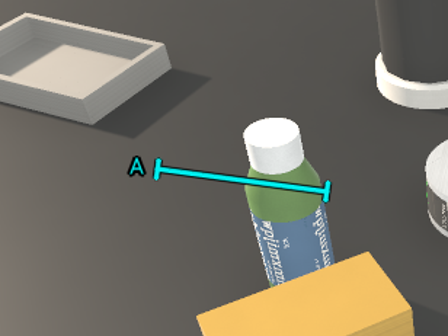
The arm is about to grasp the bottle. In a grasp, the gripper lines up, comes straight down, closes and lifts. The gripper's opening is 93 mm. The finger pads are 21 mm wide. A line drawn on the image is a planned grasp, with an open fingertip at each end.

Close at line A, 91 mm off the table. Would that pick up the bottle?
No.
